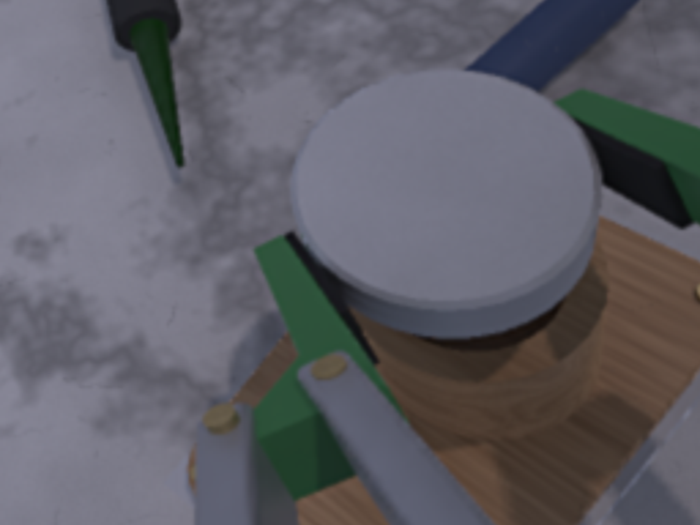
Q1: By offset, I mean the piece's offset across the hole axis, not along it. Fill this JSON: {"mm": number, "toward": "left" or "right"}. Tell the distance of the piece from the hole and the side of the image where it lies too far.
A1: {"mm": 3.4, "toward": "left"}
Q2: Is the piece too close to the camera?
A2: Yes.
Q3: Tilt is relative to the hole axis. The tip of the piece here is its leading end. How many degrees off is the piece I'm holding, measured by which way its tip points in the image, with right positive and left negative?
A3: -2°
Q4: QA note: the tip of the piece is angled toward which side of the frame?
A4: Left
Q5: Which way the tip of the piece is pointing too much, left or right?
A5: It points too much to the left.
